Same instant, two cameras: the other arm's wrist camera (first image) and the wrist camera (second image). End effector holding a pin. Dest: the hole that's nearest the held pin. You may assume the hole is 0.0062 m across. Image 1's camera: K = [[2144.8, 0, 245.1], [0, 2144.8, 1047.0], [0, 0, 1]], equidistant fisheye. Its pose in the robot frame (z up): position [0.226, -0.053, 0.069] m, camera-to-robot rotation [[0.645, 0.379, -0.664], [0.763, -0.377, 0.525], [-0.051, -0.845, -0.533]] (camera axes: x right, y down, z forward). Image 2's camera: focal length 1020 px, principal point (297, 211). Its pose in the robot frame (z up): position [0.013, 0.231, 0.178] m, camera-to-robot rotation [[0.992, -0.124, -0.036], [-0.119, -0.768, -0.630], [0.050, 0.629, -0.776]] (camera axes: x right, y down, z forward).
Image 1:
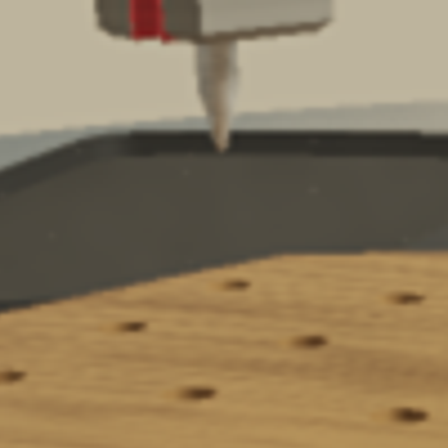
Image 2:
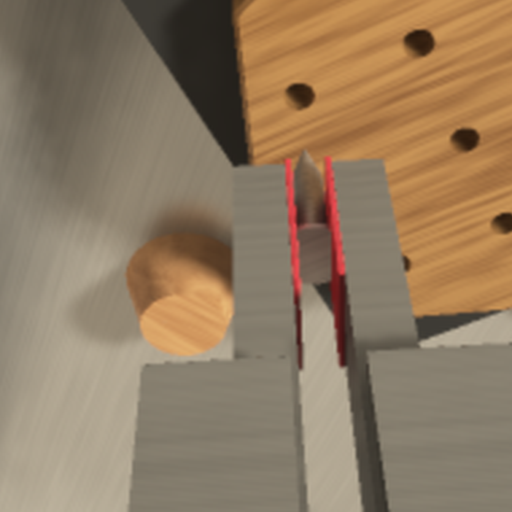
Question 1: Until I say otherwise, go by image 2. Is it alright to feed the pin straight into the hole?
Yes. It's lined up and straight, so guide it straight in.
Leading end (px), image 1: (221, 149)
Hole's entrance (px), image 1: (228, 285)
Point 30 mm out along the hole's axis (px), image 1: (215, 61)
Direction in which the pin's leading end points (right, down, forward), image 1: [0.05, 0.85, 0.53]
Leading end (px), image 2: (304, 151)
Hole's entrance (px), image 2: (299, 96)
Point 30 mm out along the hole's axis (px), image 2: (308, 191)
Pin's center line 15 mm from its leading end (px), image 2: (308, 203)
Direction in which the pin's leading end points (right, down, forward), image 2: [-0.05, -0.62, 0.78]
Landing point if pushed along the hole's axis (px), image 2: (299, 96)
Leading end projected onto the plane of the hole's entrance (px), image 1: (228, 285)
